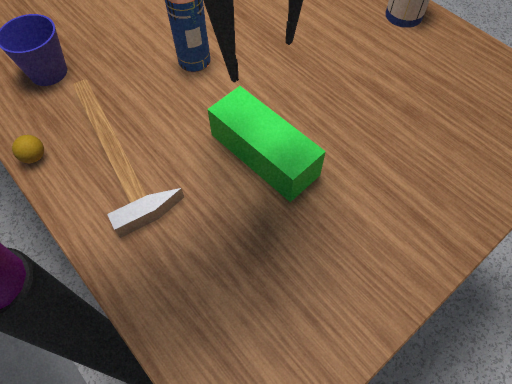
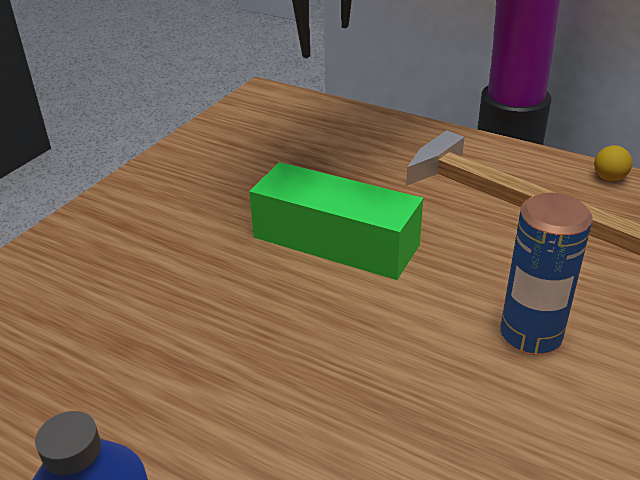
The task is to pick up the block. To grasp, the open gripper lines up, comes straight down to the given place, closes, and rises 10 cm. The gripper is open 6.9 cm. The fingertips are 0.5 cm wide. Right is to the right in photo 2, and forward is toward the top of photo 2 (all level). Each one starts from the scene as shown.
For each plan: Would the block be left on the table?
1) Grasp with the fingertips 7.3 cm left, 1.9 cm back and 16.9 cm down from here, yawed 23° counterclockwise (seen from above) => Yes
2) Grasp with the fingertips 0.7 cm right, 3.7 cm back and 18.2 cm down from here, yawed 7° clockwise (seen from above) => Yes
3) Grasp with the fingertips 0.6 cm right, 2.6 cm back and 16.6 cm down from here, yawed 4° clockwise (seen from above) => No
